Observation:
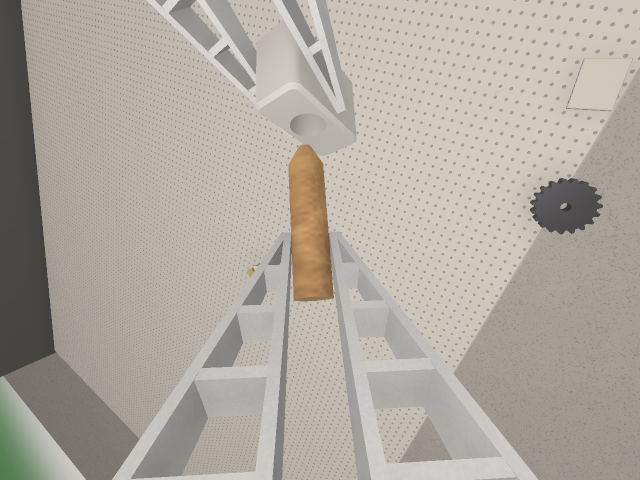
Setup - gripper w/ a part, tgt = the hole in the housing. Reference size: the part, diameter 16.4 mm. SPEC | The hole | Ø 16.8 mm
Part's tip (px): (304, 148)
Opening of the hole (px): (307, 125)
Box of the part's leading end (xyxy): [298, 144, 311, 151]
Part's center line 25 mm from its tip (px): (307, 195)
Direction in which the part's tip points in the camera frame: [-0.07, -0.95, 0.29]
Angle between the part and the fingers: 41°
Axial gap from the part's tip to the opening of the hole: 6.7 mm
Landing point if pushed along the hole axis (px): (304, 135)
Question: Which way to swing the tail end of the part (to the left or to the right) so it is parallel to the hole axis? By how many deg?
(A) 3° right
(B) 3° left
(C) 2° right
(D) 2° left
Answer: D
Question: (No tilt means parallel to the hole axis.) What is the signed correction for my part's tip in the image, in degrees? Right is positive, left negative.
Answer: 2°
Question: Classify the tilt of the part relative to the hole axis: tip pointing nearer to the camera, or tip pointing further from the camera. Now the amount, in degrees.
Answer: 1° further
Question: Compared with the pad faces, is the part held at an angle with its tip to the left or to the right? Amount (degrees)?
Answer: 2° left
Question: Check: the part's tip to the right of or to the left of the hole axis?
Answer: Left
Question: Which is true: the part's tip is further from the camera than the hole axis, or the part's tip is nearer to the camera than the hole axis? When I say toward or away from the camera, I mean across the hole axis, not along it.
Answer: Further
